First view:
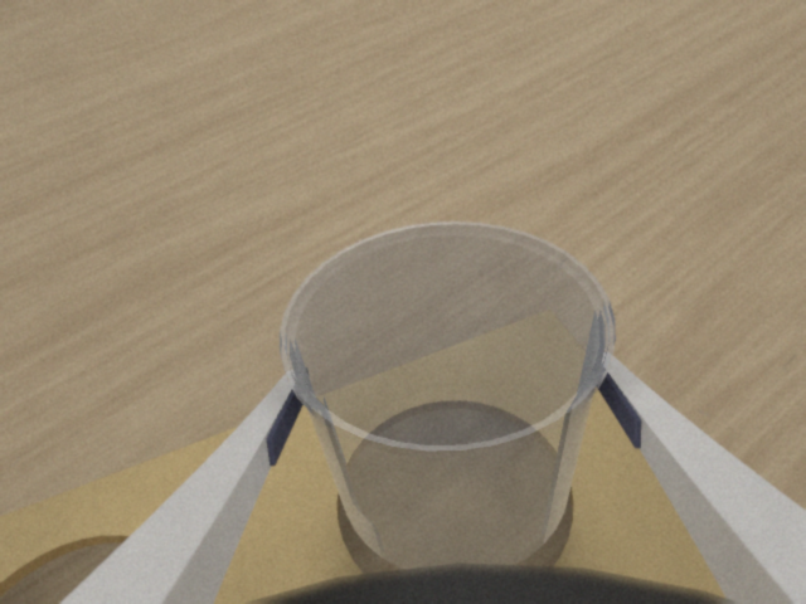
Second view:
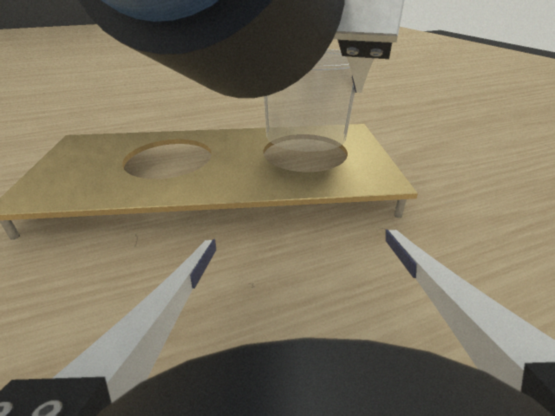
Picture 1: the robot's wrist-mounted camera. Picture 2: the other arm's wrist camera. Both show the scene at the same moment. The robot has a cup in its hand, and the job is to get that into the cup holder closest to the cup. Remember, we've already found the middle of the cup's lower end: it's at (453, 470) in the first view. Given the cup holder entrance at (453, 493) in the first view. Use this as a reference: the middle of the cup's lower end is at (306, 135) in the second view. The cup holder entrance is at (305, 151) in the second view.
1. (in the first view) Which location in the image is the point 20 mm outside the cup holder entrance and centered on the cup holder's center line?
(450, 447)
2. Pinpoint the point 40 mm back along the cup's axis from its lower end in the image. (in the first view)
(445, 350)
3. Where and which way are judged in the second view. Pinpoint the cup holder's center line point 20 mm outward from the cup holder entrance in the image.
(306, 123)
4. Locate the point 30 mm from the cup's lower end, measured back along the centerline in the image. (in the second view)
(308, 89)
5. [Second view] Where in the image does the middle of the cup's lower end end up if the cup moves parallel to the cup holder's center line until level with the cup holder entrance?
(305, 152)
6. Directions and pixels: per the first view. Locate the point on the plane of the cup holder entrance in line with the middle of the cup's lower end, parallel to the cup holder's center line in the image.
(455, 498)
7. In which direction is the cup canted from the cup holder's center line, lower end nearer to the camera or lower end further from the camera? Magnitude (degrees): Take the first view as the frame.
Nearer, 3°
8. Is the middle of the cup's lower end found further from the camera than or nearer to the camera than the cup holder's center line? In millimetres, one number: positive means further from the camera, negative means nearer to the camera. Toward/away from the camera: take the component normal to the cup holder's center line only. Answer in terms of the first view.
-1
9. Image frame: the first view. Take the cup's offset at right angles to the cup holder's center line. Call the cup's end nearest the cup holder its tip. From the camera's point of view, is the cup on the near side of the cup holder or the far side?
The near side.
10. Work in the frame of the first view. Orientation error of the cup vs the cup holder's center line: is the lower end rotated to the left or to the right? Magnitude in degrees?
0°
